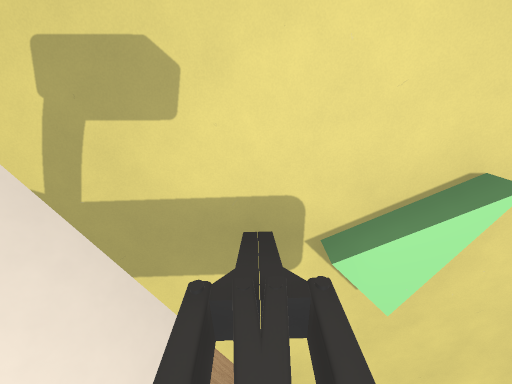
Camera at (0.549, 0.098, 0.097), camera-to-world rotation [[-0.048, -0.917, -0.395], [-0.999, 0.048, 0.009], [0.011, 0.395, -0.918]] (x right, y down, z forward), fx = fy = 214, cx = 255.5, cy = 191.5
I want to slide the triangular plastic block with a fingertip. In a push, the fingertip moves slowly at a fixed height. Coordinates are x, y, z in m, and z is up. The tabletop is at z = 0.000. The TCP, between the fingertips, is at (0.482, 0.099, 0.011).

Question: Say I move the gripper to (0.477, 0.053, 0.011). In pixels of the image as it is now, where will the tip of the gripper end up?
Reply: (350, 251)

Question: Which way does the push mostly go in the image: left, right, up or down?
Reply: right

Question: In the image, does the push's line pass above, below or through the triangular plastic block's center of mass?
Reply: Through it

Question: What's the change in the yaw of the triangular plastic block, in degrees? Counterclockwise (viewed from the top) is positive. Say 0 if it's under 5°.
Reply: 0

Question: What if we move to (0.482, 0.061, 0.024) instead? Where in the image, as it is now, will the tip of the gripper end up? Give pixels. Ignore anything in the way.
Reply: (345, 262)

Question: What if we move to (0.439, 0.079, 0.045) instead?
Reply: (310, 379)
